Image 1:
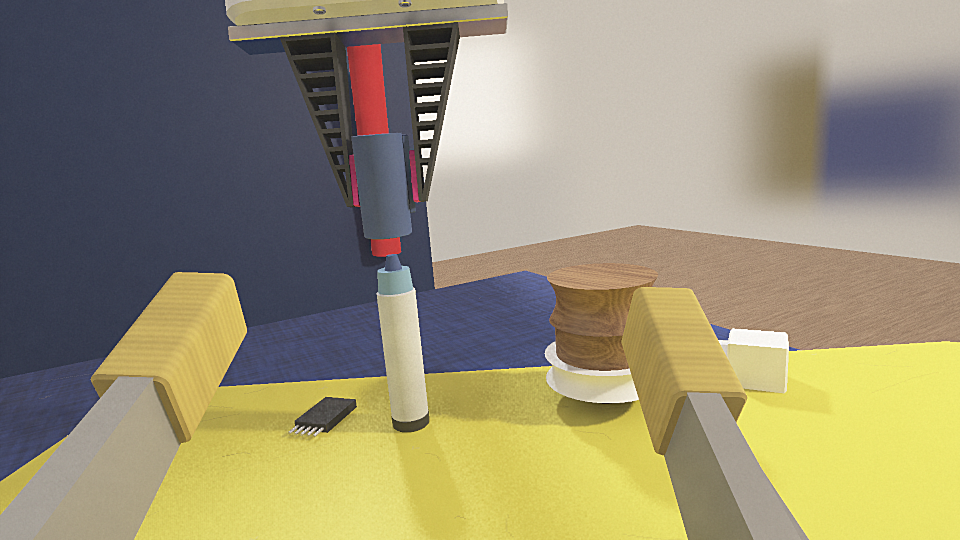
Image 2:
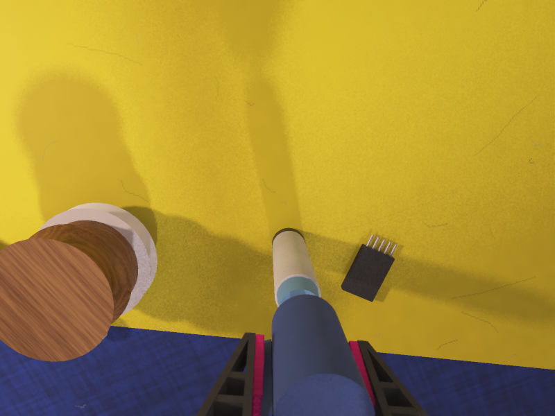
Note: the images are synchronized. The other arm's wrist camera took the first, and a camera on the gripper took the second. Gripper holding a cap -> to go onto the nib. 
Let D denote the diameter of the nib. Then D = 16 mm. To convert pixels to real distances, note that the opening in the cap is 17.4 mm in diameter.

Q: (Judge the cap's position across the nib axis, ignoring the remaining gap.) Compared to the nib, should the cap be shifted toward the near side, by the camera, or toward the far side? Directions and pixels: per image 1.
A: Toward the far side, 2.0 mm.

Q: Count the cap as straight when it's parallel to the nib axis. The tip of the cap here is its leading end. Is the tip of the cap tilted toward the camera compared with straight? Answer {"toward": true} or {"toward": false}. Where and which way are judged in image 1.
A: {"toward": false}

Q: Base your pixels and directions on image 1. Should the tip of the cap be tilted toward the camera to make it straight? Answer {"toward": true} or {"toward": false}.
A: {"toward": true}

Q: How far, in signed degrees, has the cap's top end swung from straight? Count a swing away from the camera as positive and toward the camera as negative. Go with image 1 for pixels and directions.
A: -3°
